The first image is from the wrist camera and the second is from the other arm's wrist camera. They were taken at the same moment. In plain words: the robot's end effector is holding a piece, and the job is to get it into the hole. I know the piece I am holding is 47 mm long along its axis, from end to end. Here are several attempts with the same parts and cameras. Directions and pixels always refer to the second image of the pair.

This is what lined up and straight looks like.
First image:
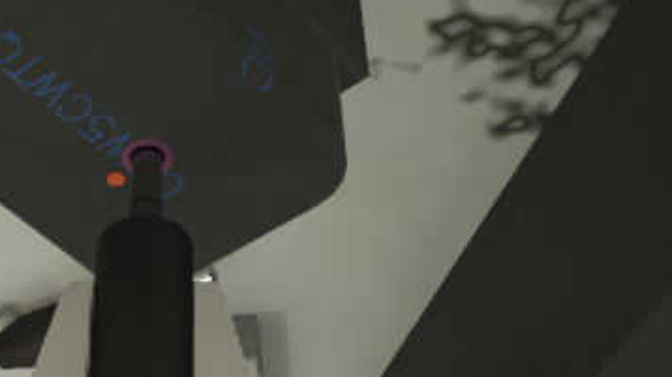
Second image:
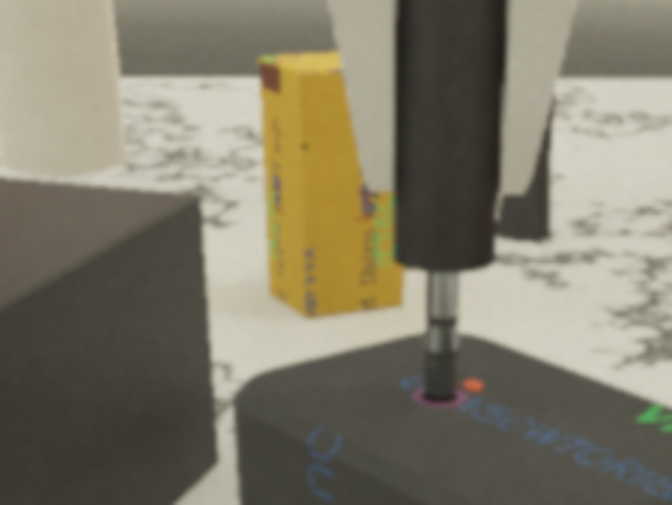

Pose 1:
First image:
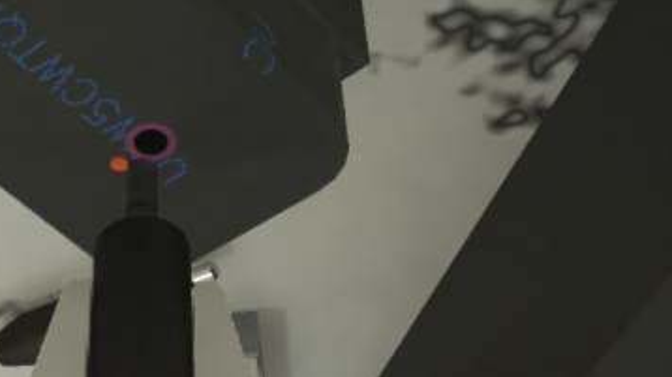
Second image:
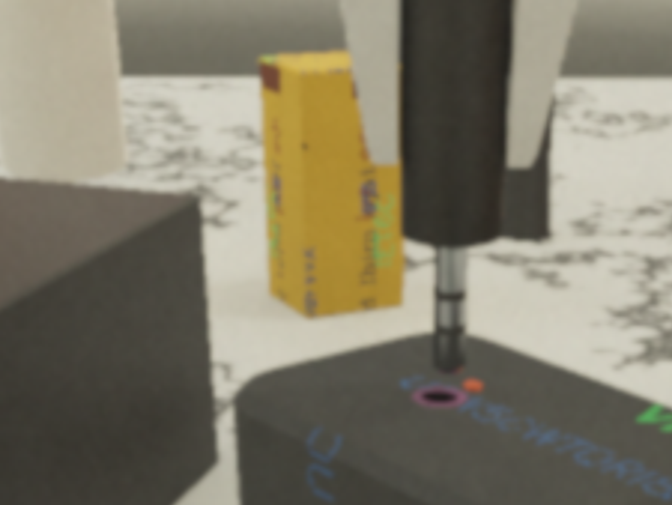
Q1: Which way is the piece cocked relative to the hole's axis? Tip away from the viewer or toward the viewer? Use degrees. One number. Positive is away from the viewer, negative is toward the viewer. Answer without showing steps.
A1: 3

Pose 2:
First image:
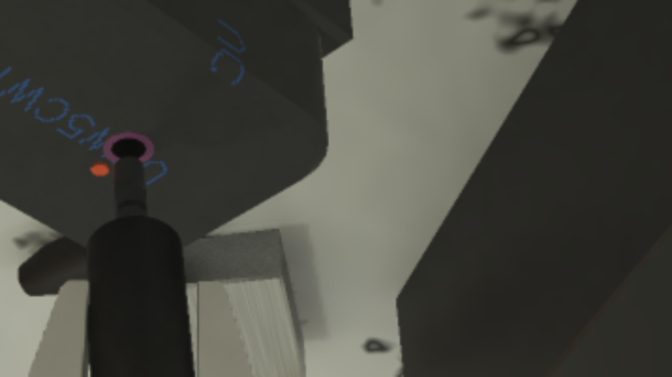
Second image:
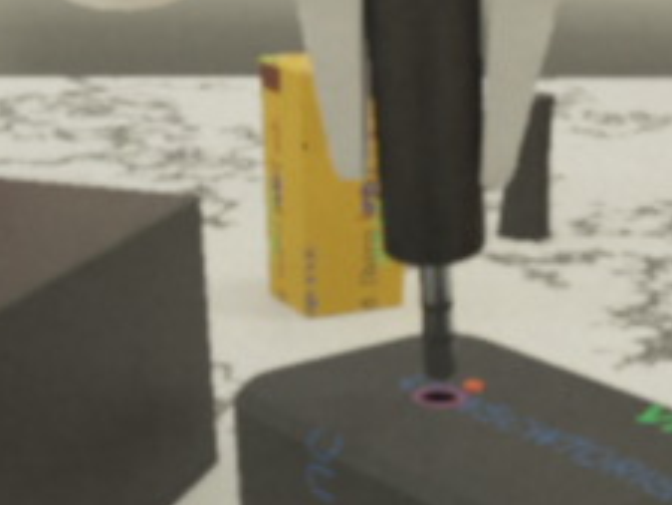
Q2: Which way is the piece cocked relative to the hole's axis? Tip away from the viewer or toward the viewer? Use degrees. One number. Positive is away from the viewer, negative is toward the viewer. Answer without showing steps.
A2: 10
